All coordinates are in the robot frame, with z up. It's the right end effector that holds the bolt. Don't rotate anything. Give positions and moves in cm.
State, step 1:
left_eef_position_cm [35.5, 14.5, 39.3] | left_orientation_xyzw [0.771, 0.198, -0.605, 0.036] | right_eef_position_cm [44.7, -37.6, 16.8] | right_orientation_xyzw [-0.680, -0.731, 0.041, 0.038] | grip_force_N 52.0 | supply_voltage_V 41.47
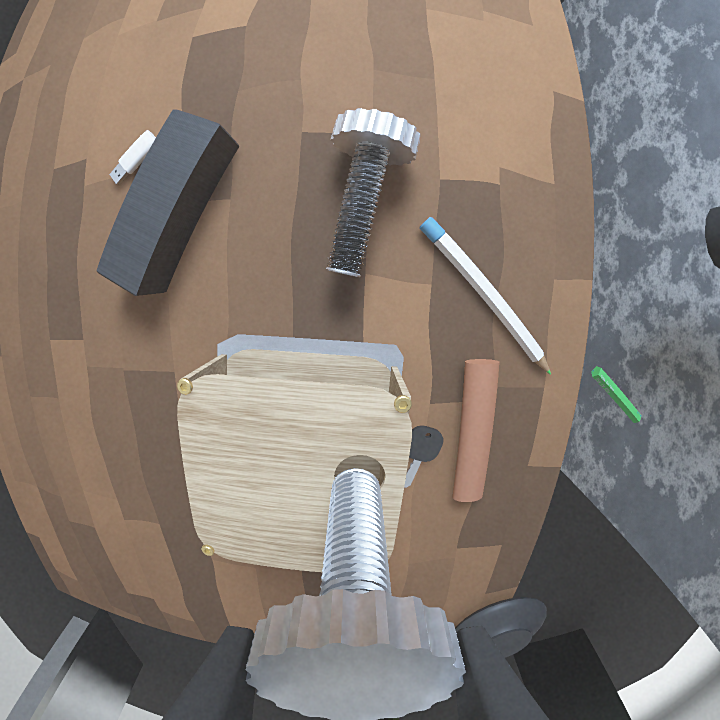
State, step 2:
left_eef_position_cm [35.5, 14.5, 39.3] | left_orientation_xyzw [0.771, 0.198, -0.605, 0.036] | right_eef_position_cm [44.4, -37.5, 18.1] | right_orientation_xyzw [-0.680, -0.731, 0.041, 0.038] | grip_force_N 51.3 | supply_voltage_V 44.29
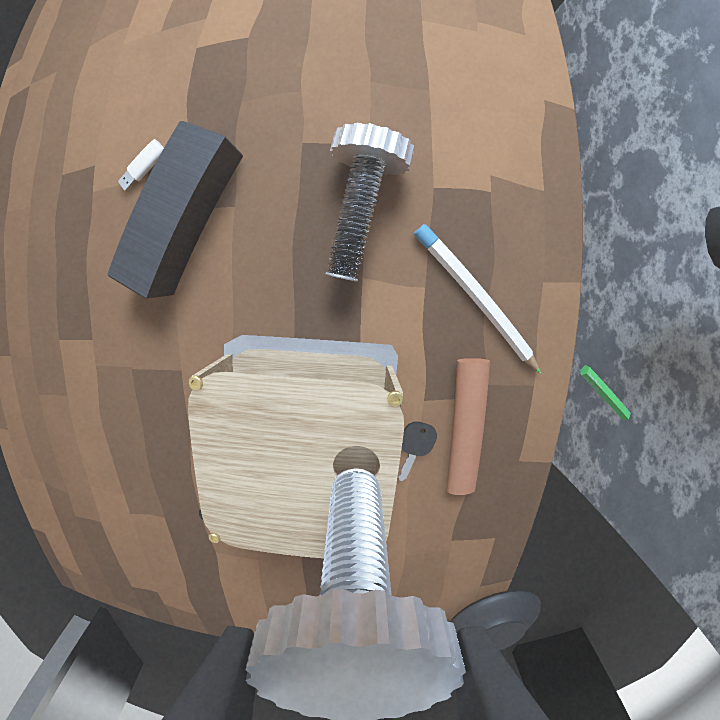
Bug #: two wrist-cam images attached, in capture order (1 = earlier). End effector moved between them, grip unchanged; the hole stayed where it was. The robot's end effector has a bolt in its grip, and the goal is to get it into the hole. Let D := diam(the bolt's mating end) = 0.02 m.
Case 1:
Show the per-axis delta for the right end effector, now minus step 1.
[-0.3, 0.1, 1.3]

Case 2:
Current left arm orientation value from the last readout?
[0.771, 0.198, -0.605, 0.036]
